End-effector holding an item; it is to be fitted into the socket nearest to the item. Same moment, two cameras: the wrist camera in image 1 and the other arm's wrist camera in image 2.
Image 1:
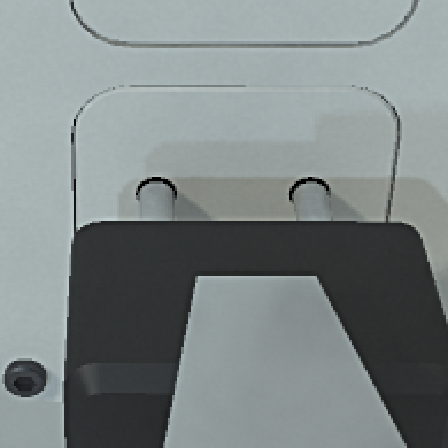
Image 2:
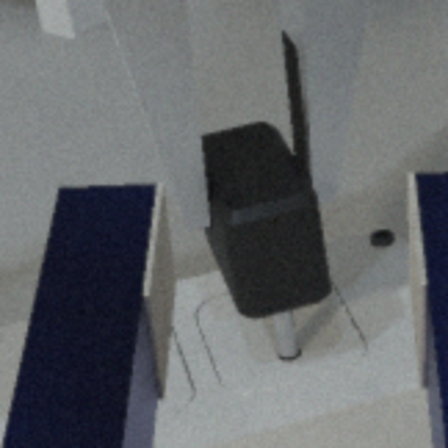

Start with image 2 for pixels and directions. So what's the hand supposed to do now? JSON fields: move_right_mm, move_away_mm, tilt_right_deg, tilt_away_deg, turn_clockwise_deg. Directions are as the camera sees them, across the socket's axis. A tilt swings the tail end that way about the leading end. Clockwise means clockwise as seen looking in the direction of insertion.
{"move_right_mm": 0.0, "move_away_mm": 0.0, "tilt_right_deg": 0, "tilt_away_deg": 0, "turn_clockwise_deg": 0}

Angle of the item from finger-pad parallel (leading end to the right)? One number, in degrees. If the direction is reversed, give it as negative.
+3
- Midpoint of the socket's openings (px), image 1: x=232, y=193
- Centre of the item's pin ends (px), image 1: x=232, y=193
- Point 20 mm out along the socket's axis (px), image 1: x=245, y=303
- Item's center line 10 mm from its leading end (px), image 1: x=238, y=246
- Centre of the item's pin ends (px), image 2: x=278, y=329
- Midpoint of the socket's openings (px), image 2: x=278, y=330
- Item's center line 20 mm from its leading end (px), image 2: x=264, y=251
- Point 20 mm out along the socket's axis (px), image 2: x=264, y=251
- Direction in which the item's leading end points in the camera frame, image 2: [0.12, 0.84, 0.53]
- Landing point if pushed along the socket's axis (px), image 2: x=278, y=330
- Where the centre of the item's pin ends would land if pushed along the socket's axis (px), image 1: x=232, y=193
